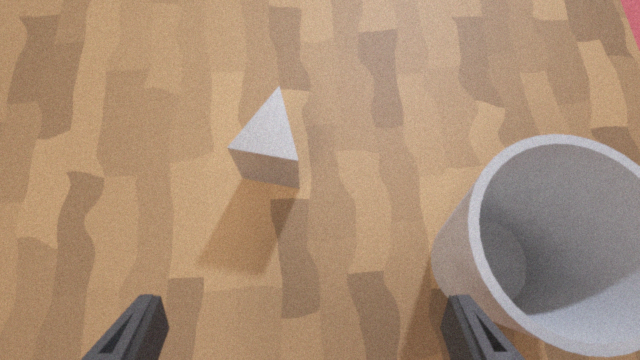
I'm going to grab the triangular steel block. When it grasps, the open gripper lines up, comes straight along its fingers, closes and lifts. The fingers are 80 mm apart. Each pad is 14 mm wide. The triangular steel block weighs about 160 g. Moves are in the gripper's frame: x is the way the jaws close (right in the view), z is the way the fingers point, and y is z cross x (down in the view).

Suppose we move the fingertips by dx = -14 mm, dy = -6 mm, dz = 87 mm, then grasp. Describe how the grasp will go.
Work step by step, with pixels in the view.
Open fingertips: [191, 151] and [362, 153]
Their height above the table: 24 mm
Way in: clear.
The fingers overlap it by 18 mm from their tips.
Width at the pads: 30 mm
Once gripped, the pads press on it head-on.
Weight: about 160 g
Center of mass: [272, 148]
The pads can hold that.
Answer: It's held firmly, and lifts cleanly.

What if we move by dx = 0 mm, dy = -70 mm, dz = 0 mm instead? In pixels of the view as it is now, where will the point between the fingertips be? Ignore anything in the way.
[308, 69]

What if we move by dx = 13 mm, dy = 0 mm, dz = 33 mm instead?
[341, 237]

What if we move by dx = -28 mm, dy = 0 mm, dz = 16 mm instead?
[219, 271]

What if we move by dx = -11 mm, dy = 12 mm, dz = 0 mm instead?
[271, 339]

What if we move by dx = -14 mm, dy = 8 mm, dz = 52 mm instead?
[272, 222]

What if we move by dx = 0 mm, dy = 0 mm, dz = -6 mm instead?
[306, 328]
